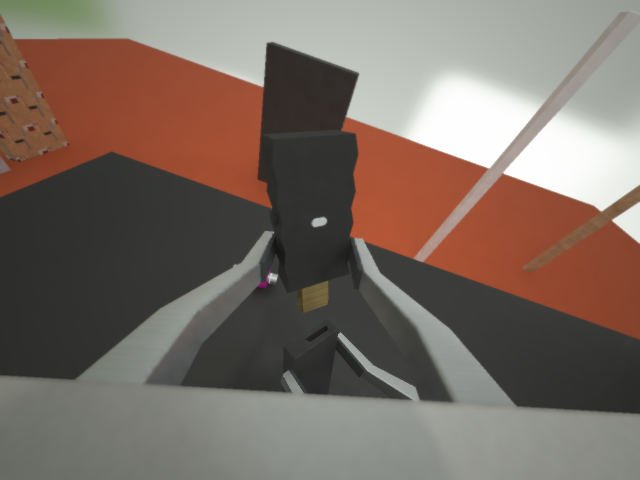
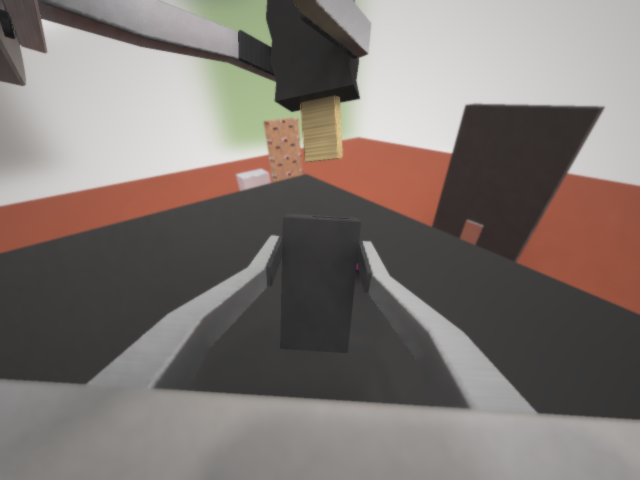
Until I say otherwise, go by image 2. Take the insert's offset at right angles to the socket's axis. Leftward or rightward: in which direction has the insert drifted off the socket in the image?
Leftward
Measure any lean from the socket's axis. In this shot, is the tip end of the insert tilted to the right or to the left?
It's tilted to the right.
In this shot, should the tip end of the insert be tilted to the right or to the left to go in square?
It should be tilted to the left.
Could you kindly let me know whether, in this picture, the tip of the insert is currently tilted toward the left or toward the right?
The tip is tilted toward the right.
